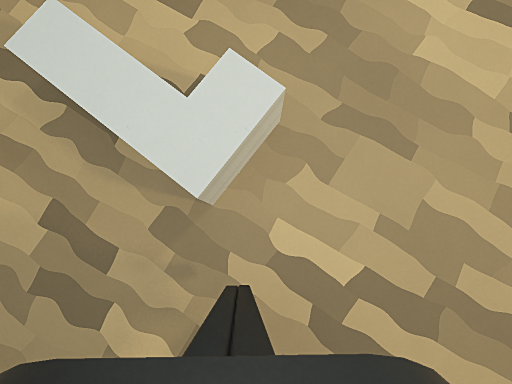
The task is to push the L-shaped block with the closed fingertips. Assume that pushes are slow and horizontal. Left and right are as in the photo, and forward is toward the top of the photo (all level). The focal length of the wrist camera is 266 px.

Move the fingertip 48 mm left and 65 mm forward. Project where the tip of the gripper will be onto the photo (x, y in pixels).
[131, 138]

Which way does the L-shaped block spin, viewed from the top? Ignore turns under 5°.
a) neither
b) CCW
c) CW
a

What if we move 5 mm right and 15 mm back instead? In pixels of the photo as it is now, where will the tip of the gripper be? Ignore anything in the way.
[251, 327]

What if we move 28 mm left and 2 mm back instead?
[170, 295]

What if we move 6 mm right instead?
[252, 289]

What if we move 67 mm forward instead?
[239, 133]

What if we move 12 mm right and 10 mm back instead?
[267, 316]
